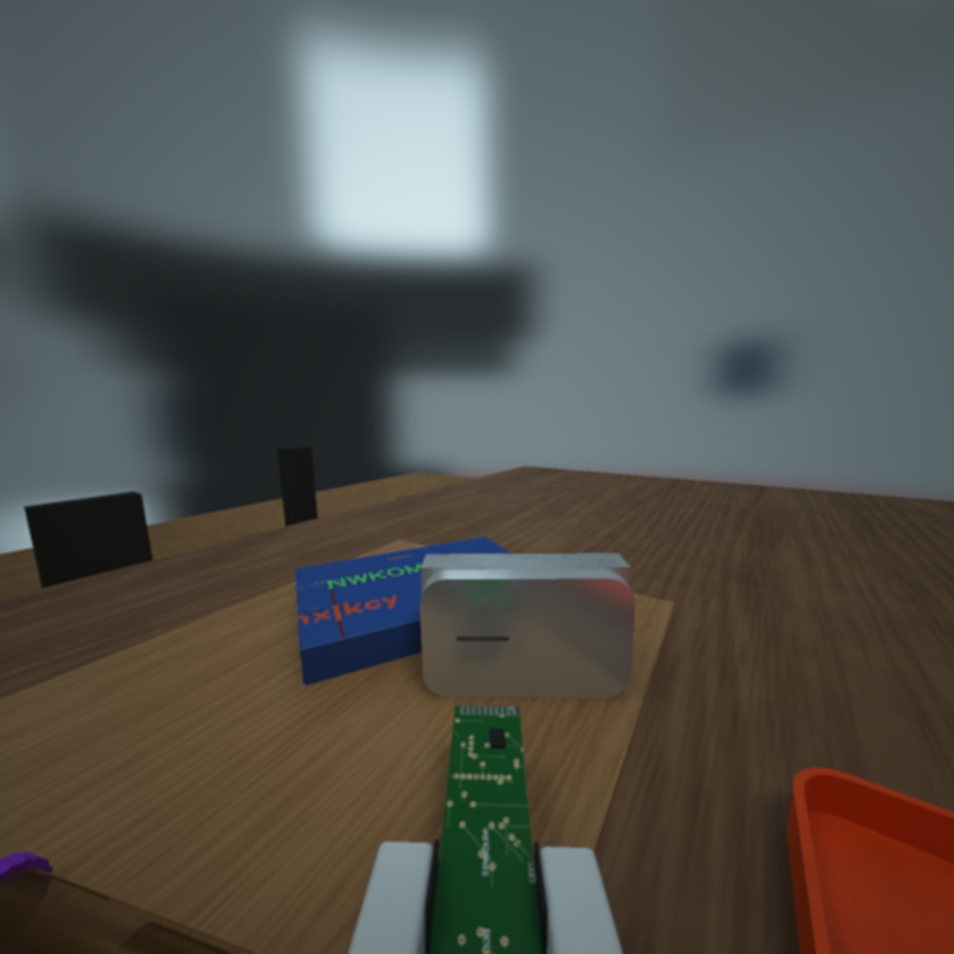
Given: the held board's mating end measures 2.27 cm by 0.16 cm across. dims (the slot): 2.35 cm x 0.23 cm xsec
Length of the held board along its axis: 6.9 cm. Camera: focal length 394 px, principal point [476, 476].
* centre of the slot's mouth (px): [482, 639]
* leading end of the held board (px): [487, 707]
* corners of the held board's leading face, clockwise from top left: [454, 704], [519, 706], [519, 710], [455, 708]
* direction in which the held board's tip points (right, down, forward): [0.03, -0.26, 0.97]
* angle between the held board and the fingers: 15°
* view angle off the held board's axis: 45°
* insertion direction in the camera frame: [0.03, -0.17, 0.98]
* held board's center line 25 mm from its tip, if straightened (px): [486, 771]
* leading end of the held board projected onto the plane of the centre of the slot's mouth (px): [487, 645]
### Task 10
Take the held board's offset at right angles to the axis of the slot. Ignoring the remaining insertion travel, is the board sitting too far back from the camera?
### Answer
Yes.
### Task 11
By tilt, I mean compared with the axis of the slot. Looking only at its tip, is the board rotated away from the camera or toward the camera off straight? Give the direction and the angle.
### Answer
Toward the camera, 5°
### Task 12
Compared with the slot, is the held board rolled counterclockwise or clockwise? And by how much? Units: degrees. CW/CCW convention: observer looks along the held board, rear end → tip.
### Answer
1° clockwise
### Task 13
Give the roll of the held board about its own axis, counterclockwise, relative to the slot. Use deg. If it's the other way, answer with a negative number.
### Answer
-1
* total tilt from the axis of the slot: 5°
